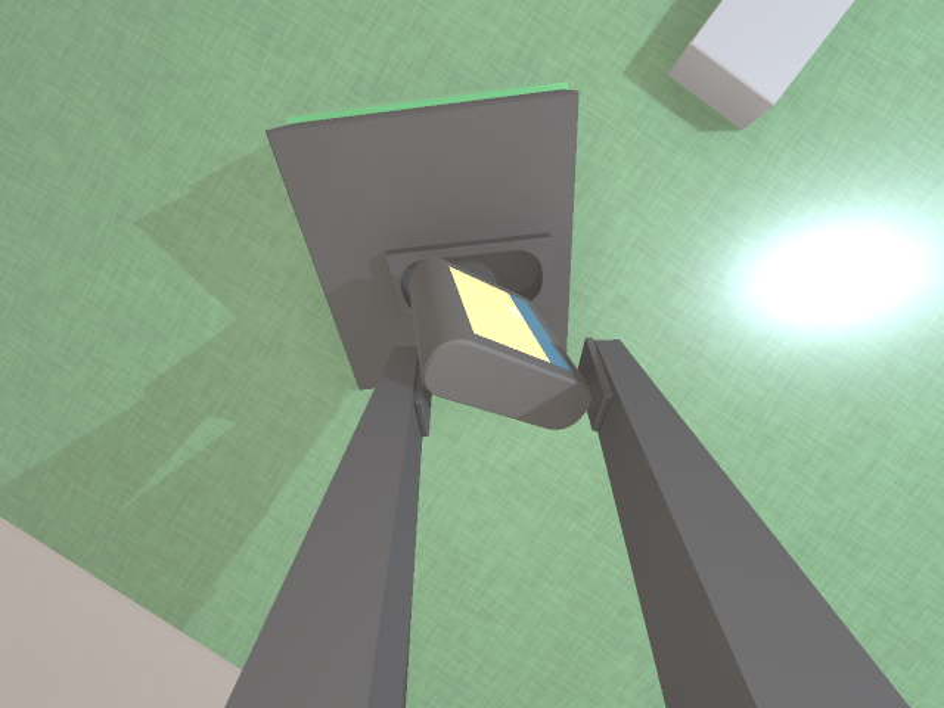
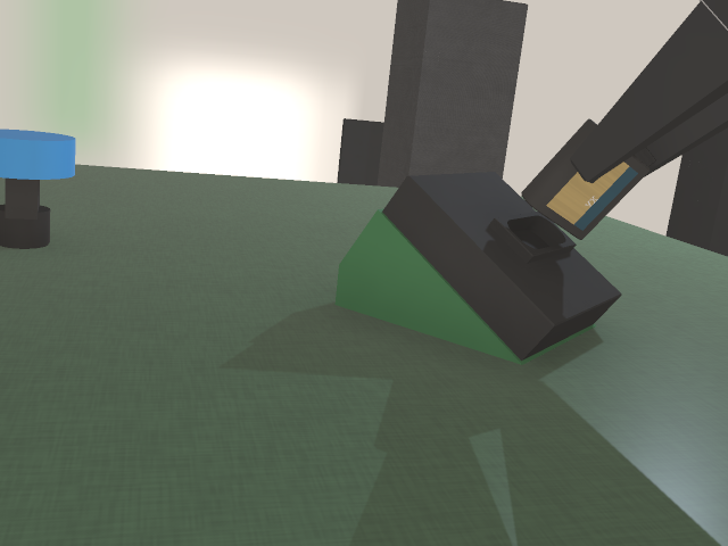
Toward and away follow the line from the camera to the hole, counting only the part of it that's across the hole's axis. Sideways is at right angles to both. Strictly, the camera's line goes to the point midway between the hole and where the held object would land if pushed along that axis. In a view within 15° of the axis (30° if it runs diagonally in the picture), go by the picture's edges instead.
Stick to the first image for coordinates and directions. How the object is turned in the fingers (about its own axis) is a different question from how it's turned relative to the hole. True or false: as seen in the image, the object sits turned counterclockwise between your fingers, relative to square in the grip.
False
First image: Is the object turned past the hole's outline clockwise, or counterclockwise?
clockwise
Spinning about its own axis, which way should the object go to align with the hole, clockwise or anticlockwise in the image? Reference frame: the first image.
It should go anticlockwise.
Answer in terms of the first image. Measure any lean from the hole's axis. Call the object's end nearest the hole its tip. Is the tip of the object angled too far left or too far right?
Too far left
